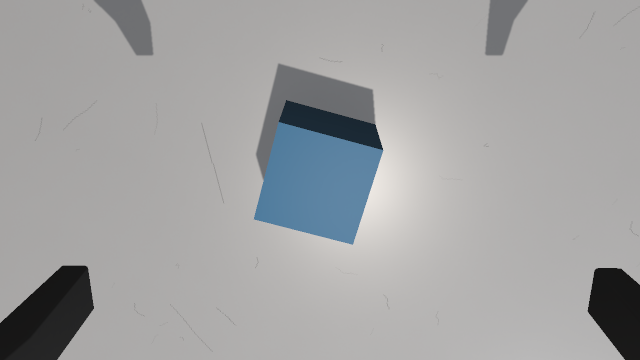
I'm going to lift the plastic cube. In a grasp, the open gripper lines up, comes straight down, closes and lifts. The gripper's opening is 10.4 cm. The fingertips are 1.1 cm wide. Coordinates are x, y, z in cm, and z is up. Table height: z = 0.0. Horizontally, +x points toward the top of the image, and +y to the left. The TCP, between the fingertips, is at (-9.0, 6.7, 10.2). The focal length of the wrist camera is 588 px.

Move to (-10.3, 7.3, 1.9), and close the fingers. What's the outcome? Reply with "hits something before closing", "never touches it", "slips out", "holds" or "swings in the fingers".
holds
